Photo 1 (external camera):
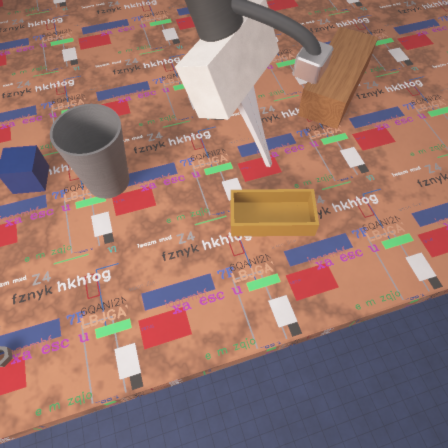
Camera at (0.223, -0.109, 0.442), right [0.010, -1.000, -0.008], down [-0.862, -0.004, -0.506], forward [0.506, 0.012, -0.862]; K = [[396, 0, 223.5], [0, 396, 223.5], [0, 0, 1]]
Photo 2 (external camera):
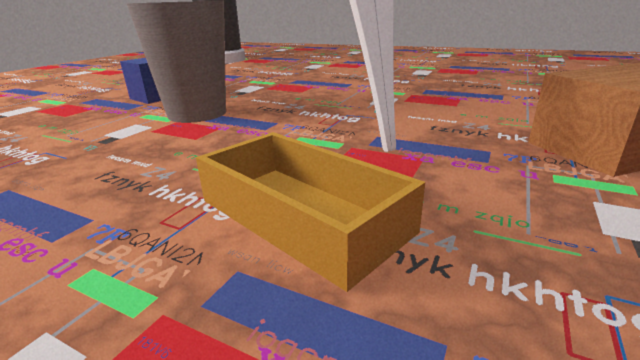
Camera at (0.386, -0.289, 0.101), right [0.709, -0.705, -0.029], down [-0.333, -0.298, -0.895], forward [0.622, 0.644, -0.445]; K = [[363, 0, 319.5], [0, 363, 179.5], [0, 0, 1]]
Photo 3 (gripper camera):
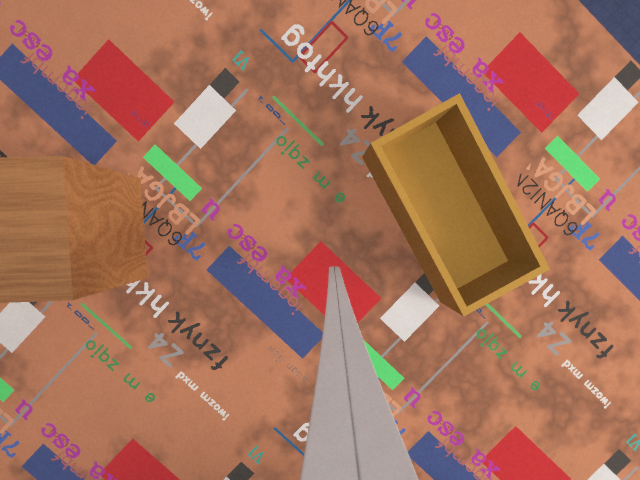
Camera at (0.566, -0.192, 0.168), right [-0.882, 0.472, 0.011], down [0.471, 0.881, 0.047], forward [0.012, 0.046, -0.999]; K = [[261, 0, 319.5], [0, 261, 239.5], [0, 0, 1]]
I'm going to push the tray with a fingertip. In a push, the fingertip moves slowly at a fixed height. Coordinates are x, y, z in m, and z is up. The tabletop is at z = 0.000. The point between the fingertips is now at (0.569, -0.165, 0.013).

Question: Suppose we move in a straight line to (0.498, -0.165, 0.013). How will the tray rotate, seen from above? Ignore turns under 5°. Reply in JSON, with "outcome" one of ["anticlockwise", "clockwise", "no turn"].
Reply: {"outcome": "no turn"}

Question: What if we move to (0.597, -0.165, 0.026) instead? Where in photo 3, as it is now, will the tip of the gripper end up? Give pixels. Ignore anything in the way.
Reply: (290, 298)

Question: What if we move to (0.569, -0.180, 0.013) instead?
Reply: (321, 248)
